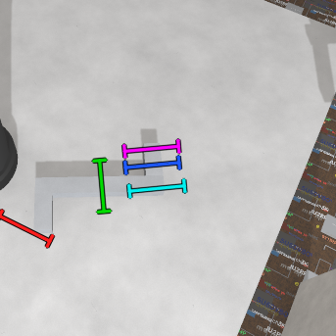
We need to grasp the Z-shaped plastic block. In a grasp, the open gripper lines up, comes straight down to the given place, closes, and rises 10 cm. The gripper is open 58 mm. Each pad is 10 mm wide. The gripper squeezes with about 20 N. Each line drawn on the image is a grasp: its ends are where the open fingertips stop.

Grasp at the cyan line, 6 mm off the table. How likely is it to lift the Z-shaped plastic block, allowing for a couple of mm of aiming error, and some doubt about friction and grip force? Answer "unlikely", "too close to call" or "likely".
unlikely
